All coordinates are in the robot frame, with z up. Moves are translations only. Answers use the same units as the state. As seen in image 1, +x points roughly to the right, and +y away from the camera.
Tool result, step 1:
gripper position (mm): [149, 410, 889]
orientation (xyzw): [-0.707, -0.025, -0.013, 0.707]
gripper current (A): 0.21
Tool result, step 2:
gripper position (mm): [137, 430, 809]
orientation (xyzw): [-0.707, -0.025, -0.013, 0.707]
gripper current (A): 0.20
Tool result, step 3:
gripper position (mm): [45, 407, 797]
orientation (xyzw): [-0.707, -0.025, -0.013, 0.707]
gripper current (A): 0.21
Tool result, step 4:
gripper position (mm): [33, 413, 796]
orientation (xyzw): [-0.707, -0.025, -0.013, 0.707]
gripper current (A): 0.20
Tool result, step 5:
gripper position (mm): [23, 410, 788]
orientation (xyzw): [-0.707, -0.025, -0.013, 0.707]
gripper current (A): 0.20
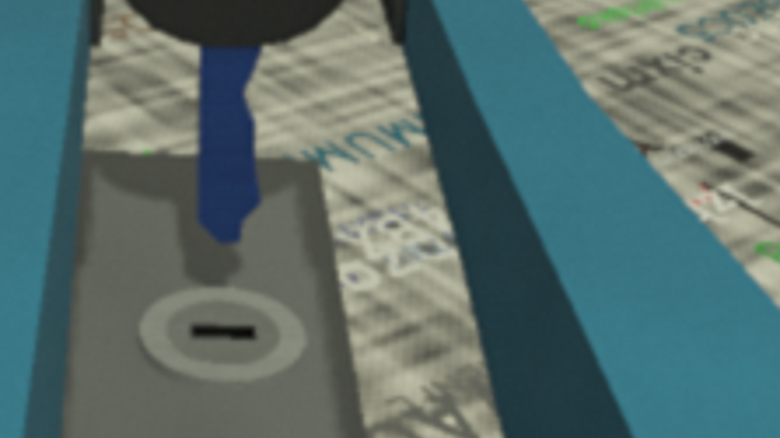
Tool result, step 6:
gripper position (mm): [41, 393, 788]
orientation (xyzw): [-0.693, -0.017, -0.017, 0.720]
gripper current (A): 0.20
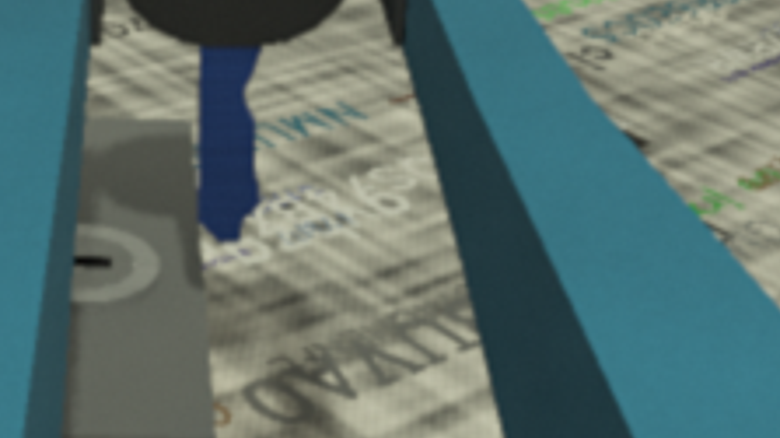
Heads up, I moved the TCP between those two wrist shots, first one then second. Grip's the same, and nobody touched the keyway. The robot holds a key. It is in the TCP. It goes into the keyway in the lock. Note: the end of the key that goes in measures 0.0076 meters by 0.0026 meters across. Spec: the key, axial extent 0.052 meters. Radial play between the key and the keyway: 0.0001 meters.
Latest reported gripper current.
0.20 A

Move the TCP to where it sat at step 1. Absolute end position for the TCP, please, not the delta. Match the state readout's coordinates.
[149, 410, 889]

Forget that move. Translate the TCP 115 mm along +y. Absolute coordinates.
[41, 508, 788]
